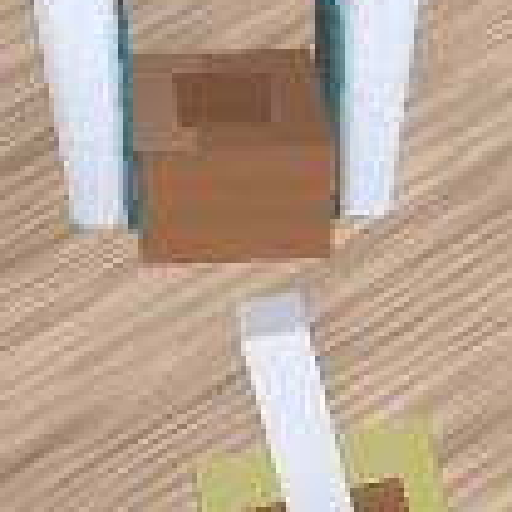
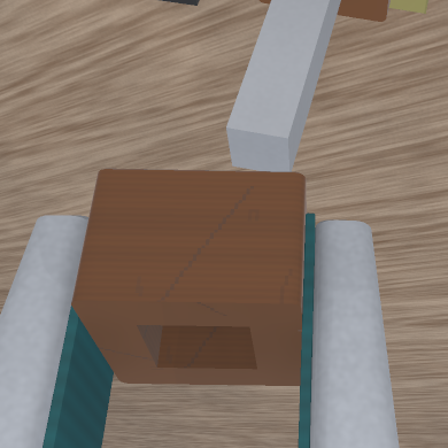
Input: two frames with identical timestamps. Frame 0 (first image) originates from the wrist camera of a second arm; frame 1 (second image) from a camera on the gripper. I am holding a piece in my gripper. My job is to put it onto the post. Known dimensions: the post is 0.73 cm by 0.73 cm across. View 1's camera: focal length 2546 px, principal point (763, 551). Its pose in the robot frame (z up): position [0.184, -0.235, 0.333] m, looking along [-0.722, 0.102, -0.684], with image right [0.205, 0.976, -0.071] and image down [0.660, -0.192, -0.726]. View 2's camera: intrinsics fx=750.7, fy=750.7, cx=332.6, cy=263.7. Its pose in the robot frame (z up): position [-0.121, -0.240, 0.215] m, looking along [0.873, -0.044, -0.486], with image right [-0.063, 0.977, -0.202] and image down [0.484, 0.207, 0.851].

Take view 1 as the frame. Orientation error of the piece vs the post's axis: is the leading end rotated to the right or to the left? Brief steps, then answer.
Leading end at (229, 212)
10 mm back along its center line: (227, 133)
If it were straight, that would be at (209, 136)
The difference has a component of 18.5 px to the right
At about 9.56 px/mm, that's 18.5 / 9.56 = 1.9 mm
Its rear end leans asin(1.9 / 10) = 11° that way, so its leading end points to the left
So: Left
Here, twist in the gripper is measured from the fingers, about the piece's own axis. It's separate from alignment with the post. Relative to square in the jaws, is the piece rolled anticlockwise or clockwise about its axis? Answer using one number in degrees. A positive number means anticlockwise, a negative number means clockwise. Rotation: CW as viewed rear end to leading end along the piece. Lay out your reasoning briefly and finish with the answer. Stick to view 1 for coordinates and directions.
Across its leading end, its midline runs from (134, 216) to (322, 208)
Square in the fingers, that would run from (134, 216) to (322, 208)
So it's rolled about 0°
So: 0
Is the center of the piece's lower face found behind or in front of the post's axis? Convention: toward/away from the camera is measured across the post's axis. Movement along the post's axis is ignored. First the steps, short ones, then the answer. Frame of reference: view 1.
View 1: leading end at (229, 212), post at (270, 315)
View 2: leading end at (213, 224), post at (259, 152)
Let g be the gap along the axis, d the offset away from view 1's camera, and s the offset to the right in view 1
s ≈ -1.5 mm
In view 1 it looks 11.9 mm out along the axis: 0.81 g + 0.59 d = 11.9
In view 2 it looks 8.9 mm out along the axis: 0.81 g - 0.56 d - 0.17 s = 8.9
Solving: g = 12.6 mm, d = 2.8 mm
So: Behind
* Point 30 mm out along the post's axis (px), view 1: (211, 88)
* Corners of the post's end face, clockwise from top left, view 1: (234, 303), (299, 290), (307, 328), (241, 341)
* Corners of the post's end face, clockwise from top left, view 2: (226, 127), (288, 138), (290, 176), (232, 166)
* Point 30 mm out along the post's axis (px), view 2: (183, 388)
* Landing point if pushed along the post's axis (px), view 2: (244, 134)
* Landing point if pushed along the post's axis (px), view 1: (253, 303)
